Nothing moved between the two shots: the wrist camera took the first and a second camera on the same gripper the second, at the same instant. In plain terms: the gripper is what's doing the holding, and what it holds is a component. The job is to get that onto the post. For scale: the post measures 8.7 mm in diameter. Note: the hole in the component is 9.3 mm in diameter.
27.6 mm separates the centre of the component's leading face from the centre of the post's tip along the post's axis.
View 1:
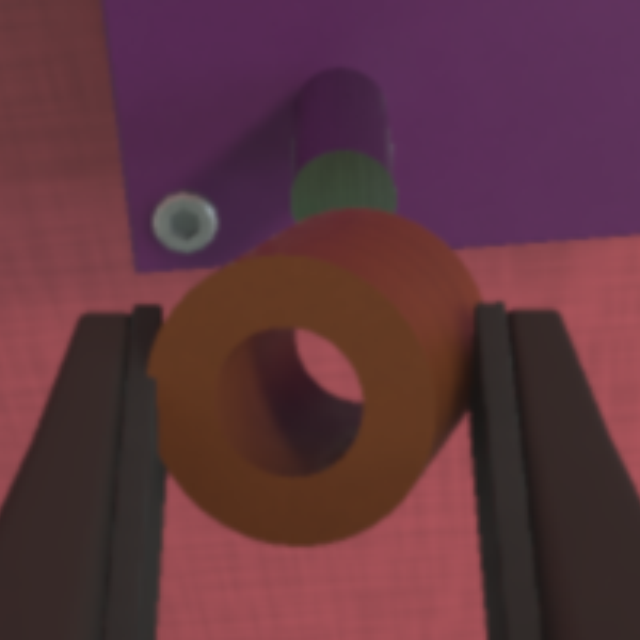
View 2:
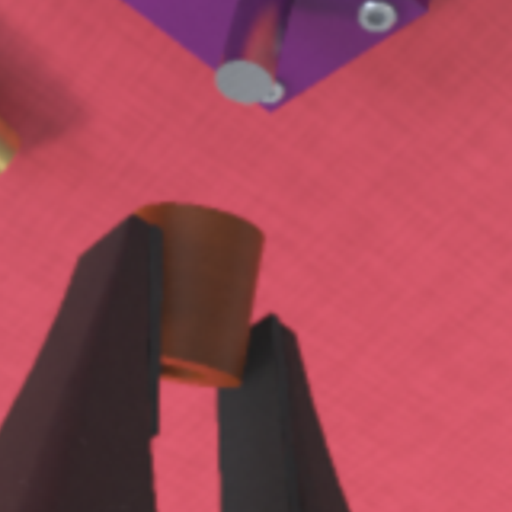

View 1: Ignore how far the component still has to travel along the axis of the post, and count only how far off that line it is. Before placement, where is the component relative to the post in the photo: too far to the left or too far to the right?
It's too far to the right.
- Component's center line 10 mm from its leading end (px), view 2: (185, 297)

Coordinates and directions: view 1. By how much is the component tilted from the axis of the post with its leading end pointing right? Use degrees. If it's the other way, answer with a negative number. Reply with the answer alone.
13

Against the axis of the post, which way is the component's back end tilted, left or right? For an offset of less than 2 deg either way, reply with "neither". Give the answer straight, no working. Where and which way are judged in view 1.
Left
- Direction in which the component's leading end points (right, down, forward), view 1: [0.30, -0.18, 0.94]
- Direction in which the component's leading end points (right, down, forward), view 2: [0.19, -0.94, 0.26]
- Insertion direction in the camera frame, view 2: [0.25, -0.80, 0.55]
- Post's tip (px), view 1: (343, 200)
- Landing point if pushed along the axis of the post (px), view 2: (238, 80)
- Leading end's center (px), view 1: (360, 336)
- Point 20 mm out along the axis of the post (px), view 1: (347, 298)
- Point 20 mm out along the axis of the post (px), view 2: (216, 185)
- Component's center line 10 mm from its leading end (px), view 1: (326, 367)

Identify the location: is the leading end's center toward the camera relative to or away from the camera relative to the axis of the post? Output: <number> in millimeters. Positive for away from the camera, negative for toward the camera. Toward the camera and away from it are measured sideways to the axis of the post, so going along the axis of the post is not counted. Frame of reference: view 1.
-0.4
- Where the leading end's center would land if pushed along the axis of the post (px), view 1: (353, 195)

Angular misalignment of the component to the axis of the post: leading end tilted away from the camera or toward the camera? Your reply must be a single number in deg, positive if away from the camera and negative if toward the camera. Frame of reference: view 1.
13

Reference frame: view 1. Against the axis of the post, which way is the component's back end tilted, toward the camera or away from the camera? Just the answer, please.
Toward
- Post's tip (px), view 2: (243, 82)
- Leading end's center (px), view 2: (198, 226)

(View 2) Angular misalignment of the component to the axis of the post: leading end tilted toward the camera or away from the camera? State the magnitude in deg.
Toward, 18 deg

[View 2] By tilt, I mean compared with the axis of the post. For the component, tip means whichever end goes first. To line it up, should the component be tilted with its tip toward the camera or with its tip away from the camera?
Tilt it 18° with its tip away from the camera.
